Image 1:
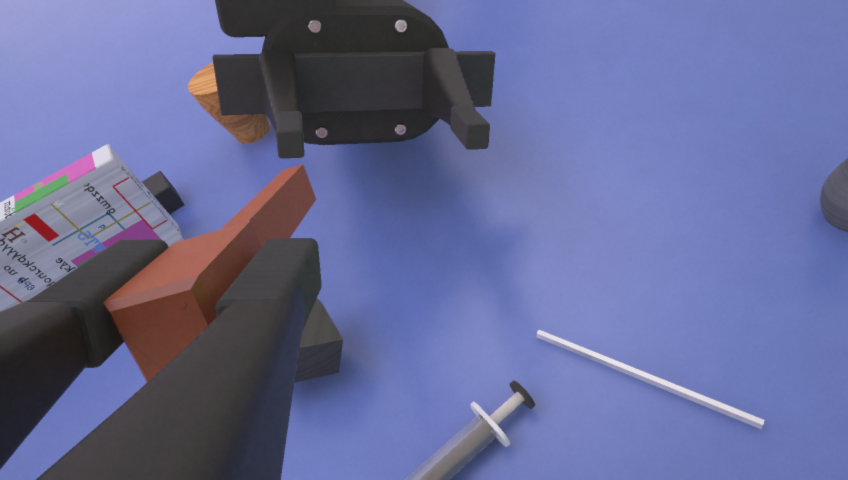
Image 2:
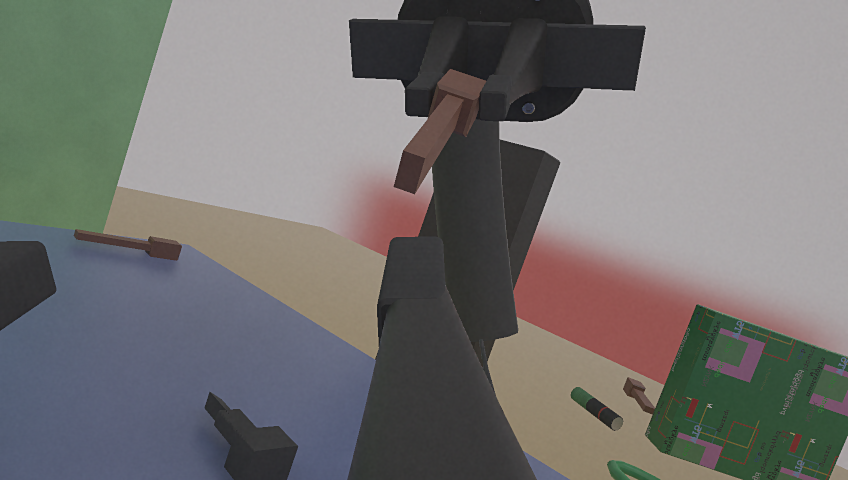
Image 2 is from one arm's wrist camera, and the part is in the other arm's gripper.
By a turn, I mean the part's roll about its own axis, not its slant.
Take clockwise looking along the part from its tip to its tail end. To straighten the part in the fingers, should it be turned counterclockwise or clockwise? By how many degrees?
Counterclockwise, 16 deg

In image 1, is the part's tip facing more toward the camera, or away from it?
Away

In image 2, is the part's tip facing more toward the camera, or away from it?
Toward
